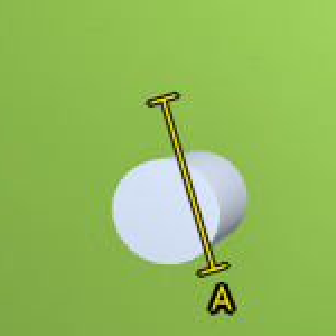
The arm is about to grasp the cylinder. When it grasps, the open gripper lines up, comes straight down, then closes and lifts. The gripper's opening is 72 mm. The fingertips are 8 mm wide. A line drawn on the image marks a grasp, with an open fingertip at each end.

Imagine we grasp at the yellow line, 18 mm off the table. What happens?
It's held firmly, and lifts cleanly.
